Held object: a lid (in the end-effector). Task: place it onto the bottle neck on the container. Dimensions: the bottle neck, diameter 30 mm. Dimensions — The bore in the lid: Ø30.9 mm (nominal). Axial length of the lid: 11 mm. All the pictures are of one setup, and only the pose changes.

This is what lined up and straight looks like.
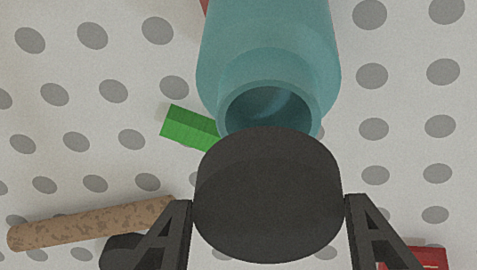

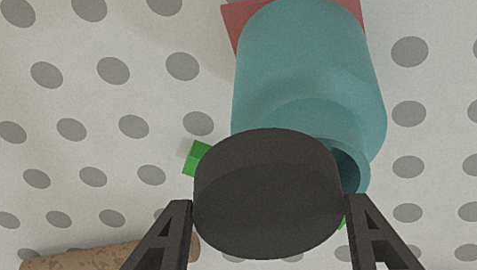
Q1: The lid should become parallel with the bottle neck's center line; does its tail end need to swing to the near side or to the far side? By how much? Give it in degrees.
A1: near side, 5 deg
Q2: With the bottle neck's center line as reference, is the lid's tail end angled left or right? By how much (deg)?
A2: right, 4 deg
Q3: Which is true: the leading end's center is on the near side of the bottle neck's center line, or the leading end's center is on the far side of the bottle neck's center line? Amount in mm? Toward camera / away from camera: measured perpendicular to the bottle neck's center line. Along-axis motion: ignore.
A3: near side, 6.0 mm
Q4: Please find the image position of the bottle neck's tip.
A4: (313, 180)
